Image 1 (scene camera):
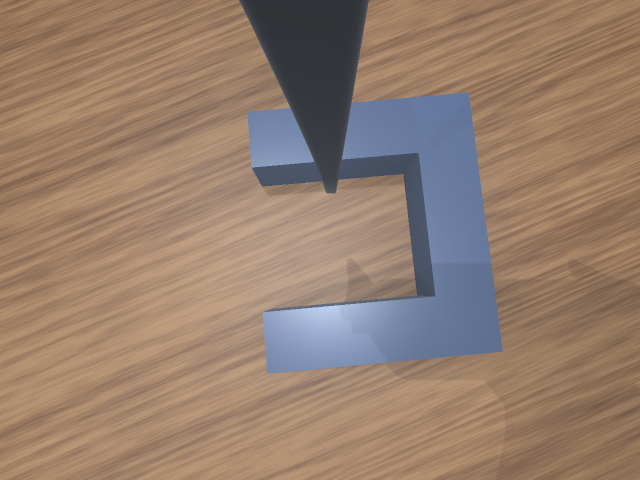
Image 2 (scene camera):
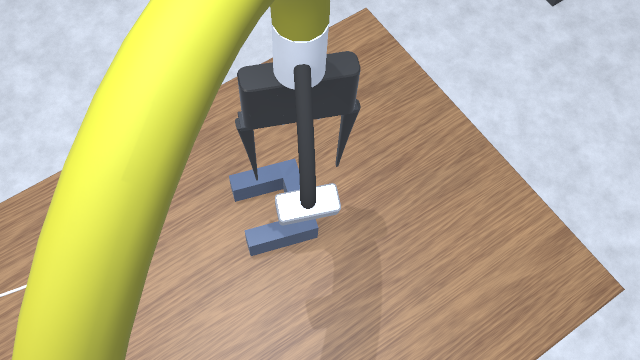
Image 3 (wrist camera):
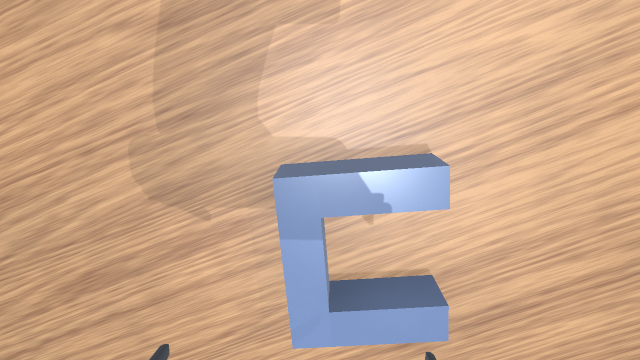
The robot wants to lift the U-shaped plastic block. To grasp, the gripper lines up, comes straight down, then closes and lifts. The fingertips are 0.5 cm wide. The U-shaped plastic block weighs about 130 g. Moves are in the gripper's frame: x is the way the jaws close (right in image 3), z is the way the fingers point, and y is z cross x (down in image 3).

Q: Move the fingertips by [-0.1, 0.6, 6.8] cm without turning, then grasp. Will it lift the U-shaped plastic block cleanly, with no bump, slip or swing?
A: Yes
